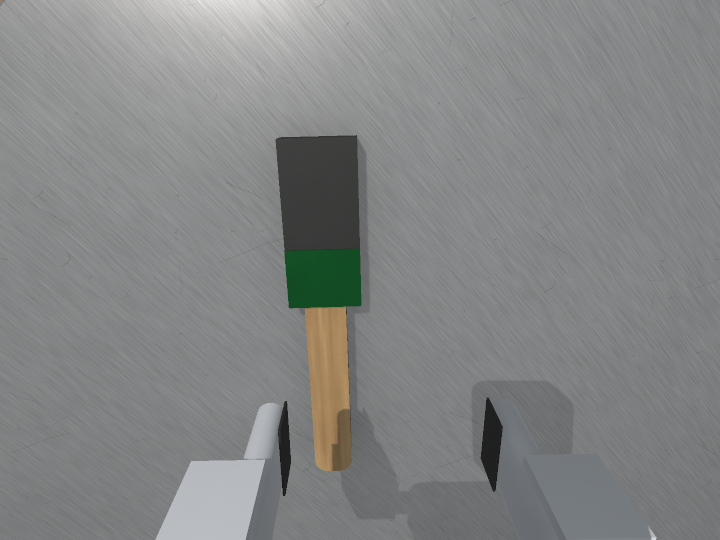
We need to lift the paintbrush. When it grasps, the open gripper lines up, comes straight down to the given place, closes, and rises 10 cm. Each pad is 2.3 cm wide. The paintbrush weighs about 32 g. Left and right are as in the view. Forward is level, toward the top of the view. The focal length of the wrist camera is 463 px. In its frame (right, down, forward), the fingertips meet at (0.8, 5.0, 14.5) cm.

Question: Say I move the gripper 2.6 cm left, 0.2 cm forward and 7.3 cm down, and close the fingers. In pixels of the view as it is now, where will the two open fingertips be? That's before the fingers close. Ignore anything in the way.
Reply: (252, 324) and (384, 323)

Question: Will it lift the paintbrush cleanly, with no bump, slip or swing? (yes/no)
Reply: yes
